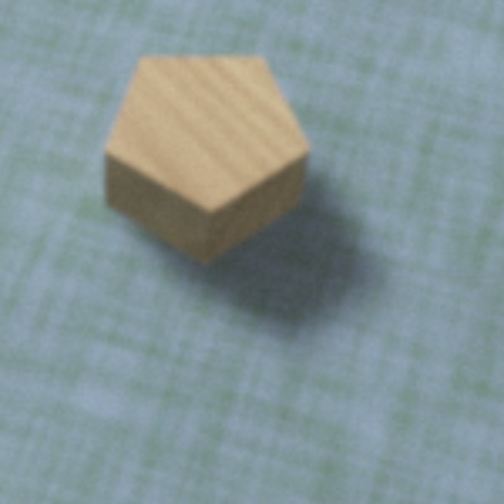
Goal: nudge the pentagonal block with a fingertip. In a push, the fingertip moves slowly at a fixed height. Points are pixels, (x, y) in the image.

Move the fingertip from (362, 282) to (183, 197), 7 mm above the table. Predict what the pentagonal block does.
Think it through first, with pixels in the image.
In the image, it goes mostly left.
The center of mass is at (202, 151). Projected to the push's height, it's at (202, 157).
The push's line passes below the center of mass.
Pushing left, below the center of mass, turns it clockwise.
Answer: It slides, and turns clockwise by about 25° (seen from above).
